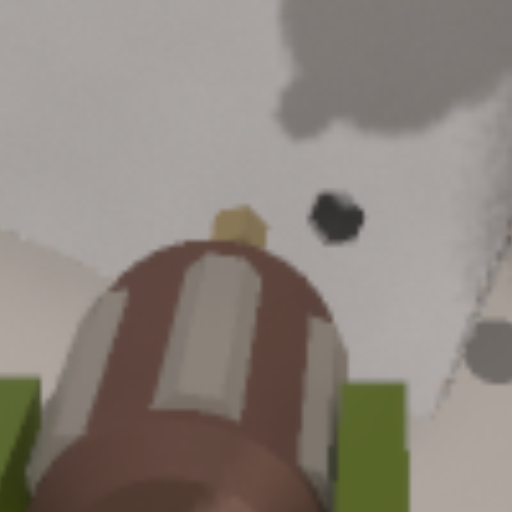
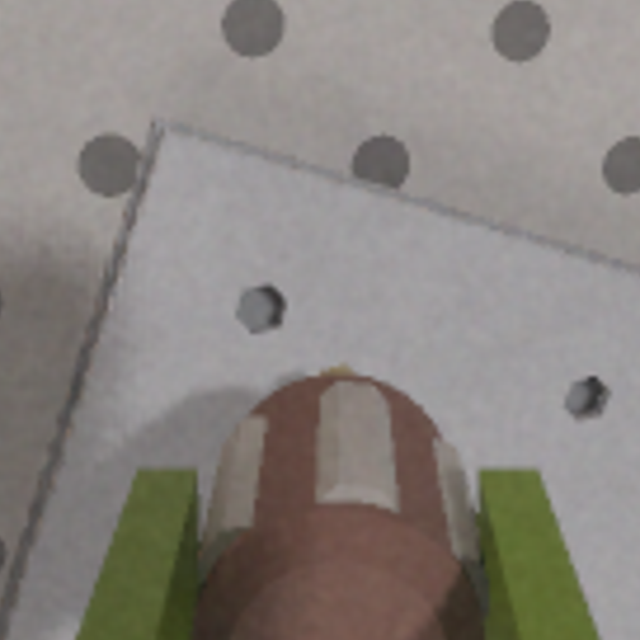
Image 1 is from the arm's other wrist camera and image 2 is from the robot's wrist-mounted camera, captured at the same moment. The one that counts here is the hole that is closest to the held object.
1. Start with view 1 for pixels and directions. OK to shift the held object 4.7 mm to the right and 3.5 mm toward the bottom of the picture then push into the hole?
No. Tilt the held object's back end 14° to the left and 5° toward the top of the picture, pivoting on its tip. Roll it 4° clockwise, as seen from its back end. Then make that move, and slide it straight in.
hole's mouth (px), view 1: (335, 218)
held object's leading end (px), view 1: (238, 231)
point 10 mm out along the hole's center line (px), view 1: (311, 240)
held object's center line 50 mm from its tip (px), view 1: (199, 436)
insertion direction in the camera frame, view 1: [0.23, -0.23, 0.94]
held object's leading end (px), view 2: (338, 388)
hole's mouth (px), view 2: (261, 309)
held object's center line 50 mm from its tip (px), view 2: (338, 544)
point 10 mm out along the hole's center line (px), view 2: (278, 334)
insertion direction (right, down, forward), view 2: [-0.25, -0.36, 0.90]
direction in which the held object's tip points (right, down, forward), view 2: [0.00, -0.29, 0.96]
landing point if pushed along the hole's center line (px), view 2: (297, 331)
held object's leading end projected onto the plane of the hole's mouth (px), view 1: (296, 186)
